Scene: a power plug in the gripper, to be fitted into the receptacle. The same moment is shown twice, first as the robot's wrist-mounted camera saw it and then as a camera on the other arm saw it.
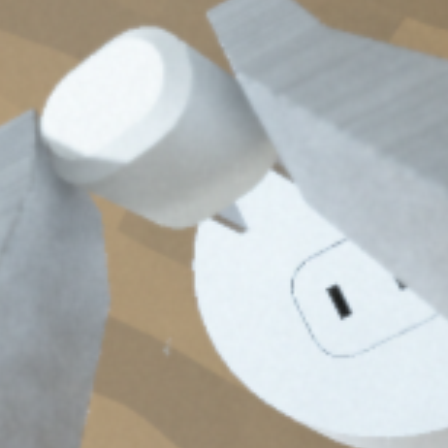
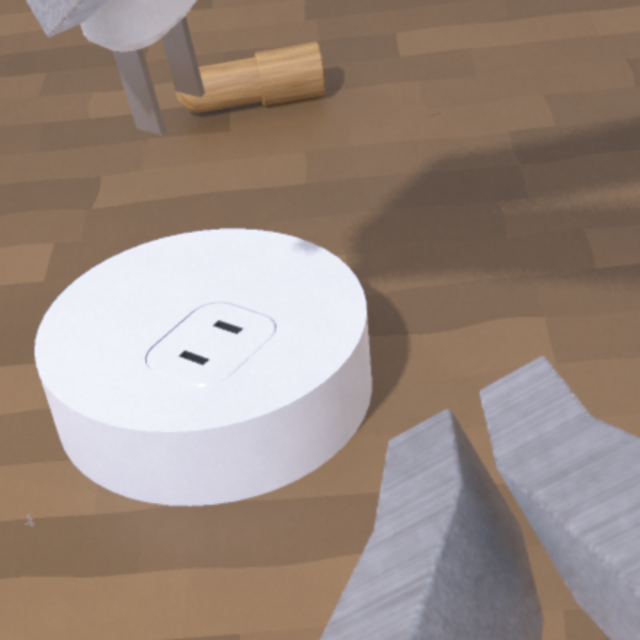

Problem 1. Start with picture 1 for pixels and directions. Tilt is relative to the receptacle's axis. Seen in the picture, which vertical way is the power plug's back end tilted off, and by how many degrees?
Down, 3°

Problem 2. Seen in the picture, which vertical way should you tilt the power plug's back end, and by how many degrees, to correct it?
Up, 3°

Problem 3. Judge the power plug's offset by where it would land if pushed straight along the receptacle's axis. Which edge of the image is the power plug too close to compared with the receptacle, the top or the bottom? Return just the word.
bottom

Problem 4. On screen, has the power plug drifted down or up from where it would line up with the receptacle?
Down

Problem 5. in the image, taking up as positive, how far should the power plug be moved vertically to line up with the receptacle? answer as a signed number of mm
+1 mm

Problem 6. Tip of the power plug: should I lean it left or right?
Left.

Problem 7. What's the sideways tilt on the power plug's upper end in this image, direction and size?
Left, 7°

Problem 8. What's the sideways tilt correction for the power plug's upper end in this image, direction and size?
Right, 7°
